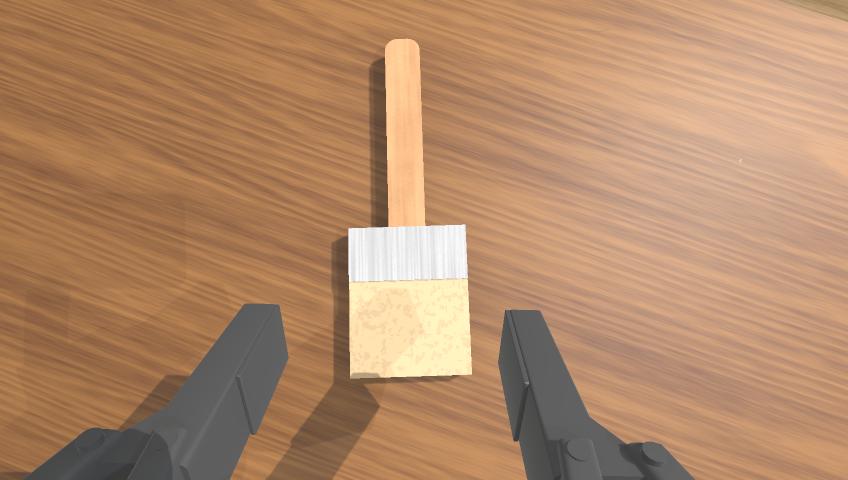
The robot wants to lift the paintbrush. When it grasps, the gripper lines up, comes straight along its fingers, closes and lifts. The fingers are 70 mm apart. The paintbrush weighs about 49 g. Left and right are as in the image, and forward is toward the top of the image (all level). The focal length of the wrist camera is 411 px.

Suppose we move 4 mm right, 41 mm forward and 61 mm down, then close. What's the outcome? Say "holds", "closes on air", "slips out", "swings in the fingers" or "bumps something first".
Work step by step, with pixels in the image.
Open fingertips: (339, 234) and (484, 238)
Their height above the table: 14 mm
Way in: clear.
The fingers overlap it by 7 mm from their tips.
Width at the pads: 57 mm
Once gripped, the pads press on it about 5° from head-on.
Weight: about 49 g
Center of mass: (407, 239)
The pads can hold that.
Answer: holds

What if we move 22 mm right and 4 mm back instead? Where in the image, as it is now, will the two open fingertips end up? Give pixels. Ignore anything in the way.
(353, 343) and (570, 349)

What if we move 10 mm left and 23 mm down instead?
(278, 326) and (463, 330)

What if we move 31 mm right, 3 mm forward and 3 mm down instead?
(380, 321) and (591, 326)
